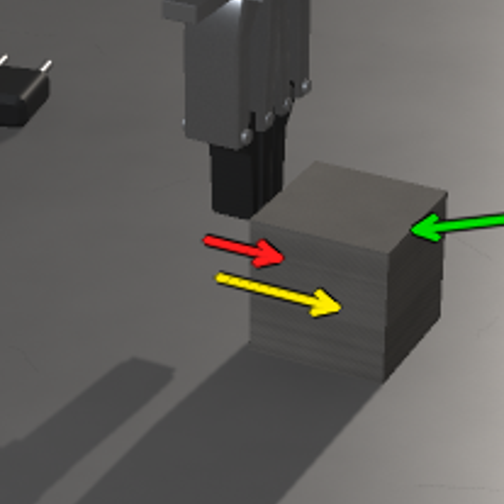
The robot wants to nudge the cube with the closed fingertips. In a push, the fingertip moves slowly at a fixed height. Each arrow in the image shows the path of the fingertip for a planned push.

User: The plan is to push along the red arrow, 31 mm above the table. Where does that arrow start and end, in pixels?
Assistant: From [207, 240] to [277, 257]

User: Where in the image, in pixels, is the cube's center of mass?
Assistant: [348, 270]

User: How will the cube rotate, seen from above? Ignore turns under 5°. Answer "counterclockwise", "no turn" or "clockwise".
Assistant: counterclockwise
